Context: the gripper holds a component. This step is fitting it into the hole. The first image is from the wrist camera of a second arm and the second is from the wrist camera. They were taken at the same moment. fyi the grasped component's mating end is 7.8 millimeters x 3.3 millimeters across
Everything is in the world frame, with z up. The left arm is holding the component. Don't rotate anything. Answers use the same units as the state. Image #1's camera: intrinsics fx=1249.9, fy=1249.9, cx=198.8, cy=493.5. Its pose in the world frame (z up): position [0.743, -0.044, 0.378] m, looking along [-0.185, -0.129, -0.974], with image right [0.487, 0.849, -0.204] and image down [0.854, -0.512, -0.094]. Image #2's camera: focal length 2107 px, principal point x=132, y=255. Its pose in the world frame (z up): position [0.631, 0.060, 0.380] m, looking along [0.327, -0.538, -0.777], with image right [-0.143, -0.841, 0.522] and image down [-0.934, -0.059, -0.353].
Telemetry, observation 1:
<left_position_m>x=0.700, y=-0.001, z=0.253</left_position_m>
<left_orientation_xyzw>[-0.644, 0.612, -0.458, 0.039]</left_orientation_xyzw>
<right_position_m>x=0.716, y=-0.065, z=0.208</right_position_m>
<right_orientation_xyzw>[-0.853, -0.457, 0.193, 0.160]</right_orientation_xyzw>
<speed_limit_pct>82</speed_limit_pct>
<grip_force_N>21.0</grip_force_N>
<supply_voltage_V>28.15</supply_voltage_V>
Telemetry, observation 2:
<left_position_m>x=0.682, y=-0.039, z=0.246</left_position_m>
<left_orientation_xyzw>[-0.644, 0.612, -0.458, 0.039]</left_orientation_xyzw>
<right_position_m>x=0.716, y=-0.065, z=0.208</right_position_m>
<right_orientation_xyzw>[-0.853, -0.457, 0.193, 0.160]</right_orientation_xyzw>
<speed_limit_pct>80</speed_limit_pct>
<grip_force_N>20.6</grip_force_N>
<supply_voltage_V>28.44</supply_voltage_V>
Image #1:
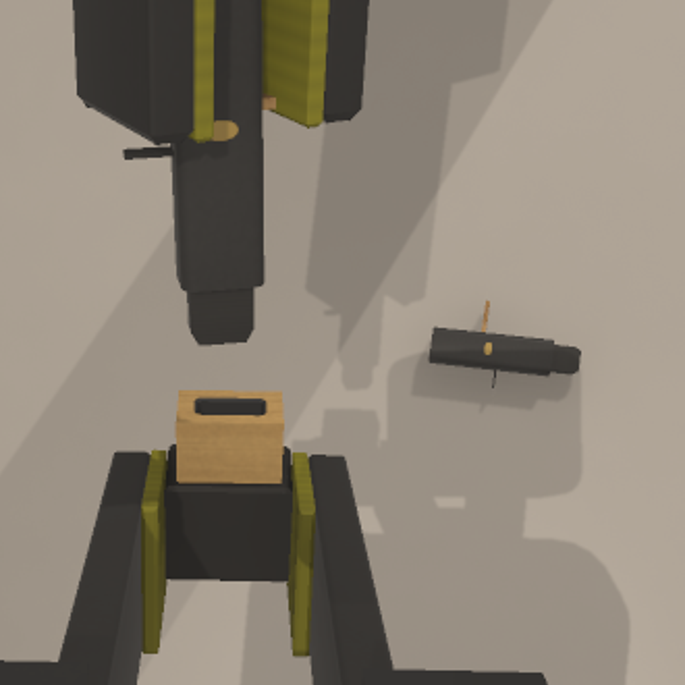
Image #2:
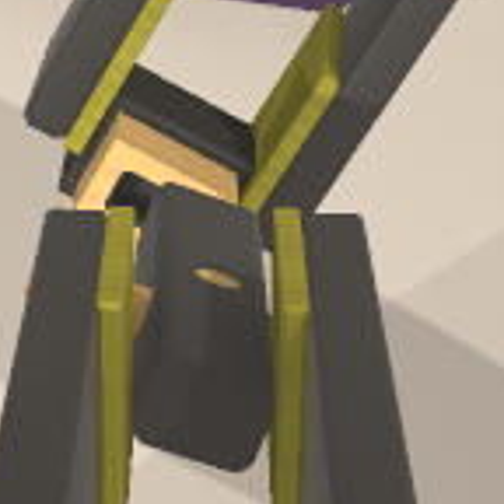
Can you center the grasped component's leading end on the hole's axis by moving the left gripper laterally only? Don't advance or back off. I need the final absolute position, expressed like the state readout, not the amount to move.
x=0.679, y=-0.037, z=0.240
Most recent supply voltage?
28.44 V
